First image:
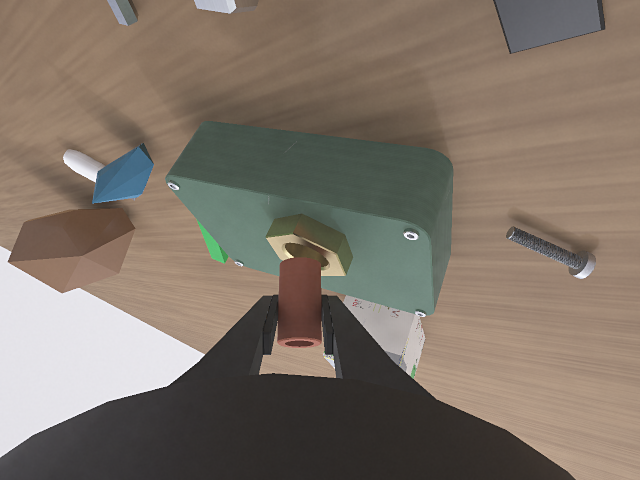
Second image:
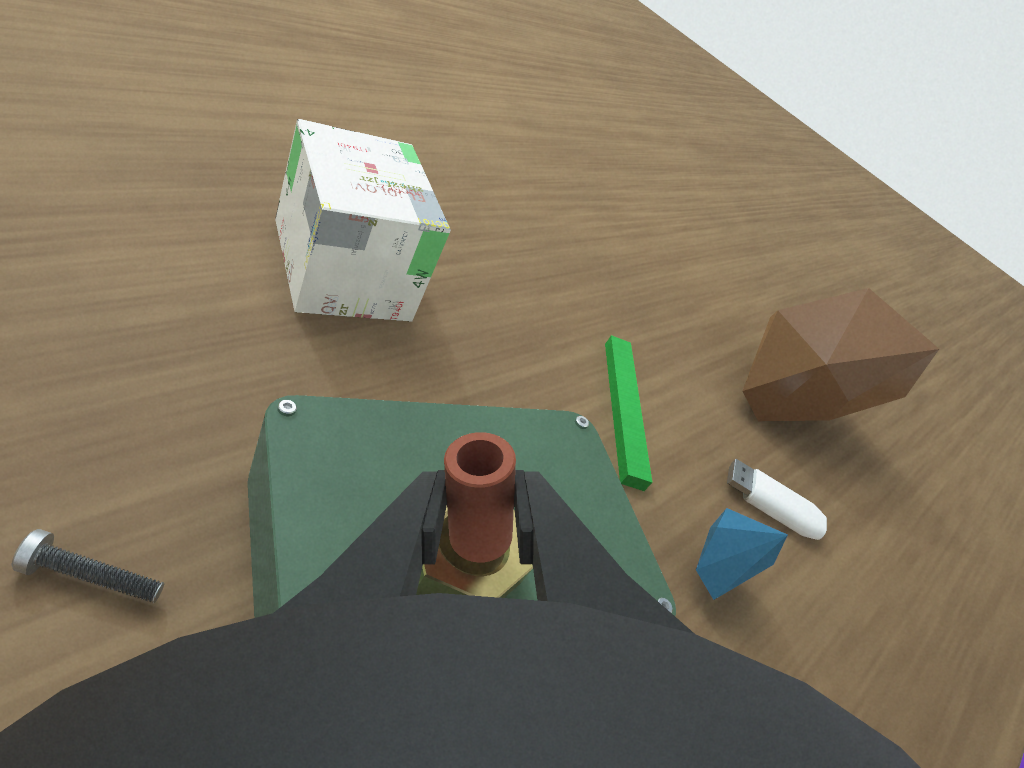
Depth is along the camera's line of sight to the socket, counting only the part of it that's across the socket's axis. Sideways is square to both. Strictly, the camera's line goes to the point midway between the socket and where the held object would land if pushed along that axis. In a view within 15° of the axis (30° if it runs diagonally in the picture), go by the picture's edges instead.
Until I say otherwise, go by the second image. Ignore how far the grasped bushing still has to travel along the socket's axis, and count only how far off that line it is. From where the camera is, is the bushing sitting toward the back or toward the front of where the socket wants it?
front
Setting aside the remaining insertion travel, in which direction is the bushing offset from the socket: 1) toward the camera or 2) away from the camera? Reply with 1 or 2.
1
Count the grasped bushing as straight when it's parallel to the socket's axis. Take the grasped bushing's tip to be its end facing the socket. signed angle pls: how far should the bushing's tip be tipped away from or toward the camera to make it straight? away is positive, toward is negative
-11°
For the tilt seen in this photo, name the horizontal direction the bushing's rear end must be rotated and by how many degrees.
Right, 19°
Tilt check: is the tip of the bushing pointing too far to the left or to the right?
right
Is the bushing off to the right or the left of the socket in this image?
The right
